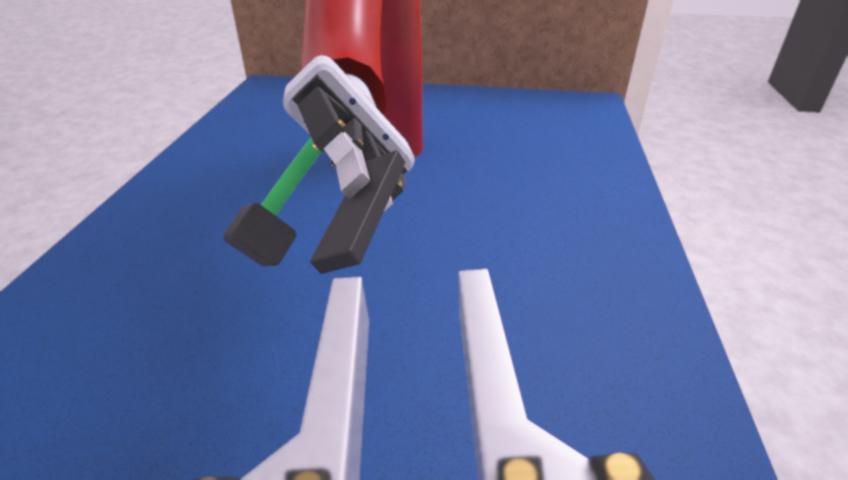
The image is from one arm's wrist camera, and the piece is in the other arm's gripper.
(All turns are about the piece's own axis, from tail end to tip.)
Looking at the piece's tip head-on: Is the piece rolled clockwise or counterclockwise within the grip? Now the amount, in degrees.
clockwise, 9 degrees
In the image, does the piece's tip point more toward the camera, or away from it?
toward
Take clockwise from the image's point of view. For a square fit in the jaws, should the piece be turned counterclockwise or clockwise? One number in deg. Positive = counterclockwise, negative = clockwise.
+9
